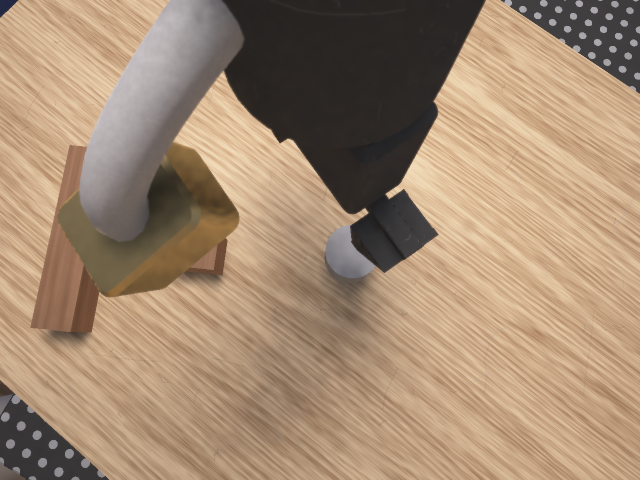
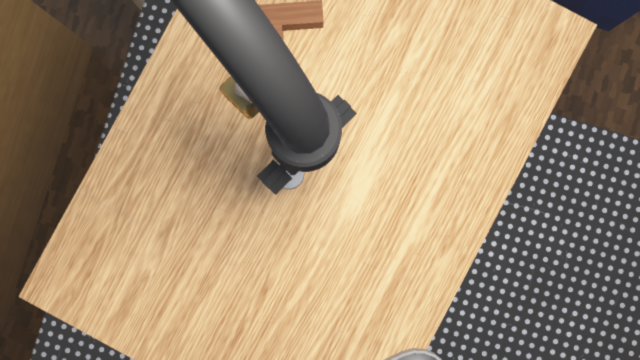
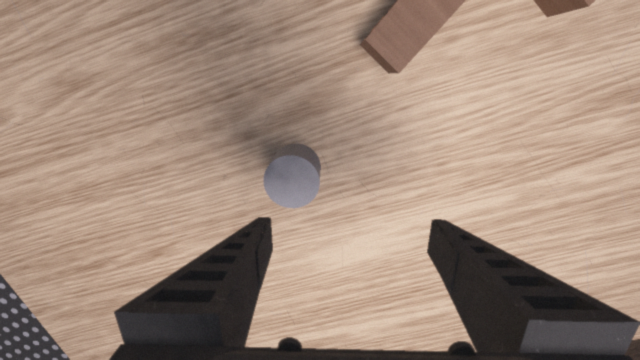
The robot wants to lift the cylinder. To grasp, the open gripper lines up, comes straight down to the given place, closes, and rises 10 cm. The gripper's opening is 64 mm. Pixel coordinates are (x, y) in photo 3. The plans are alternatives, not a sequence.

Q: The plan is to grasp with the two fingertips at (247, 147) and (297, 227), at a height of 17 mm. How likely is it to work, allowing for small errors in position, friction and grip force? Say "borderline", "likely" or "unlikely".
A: borderline

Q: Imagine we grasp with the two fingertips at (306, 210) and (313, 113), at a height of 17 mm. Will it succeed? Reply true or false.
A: true

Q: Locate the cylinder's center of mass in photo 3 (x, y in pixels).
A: (294, 174)

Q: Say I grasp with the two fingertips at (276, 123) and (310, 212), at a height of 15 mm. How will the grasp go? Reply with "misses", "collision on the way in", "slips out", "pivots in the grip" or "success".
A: success

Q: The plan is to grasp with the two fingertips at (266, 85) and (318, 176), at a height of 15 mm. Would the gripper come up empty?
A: Yes

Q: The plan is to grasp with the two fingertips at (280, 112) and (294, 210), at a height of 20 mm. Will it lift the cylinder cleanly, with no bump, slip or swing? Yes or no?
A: Yes
